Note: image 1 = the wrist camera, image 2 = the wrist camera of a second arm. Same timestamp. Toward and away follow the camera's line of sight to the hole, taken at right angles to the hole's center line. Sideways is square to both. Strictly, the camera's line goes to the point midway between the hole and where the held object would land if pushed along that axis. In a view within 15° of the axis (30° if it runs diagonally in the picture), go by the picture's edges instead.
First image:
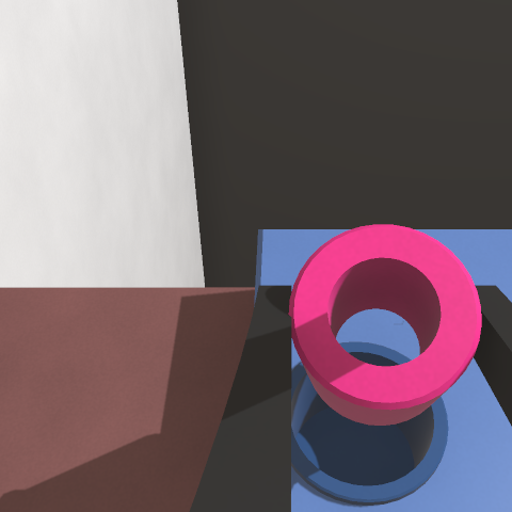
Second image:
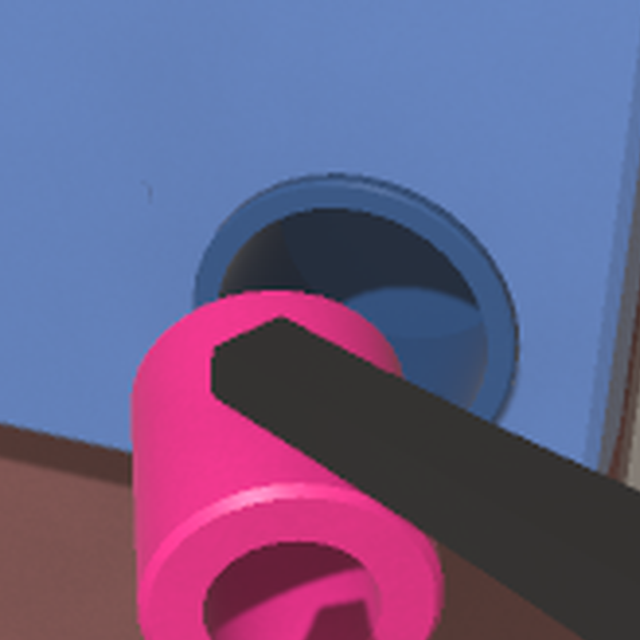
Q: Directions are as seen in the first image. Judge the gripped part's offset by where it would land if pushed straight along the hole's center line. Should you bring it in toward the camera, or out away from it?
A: In toward the camera
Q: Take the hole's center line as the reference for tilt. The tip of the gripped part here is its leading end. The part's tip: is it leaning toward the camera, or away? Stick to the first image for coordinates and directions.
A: away
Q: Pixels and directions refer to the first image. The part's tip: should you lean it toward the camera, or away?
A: toward
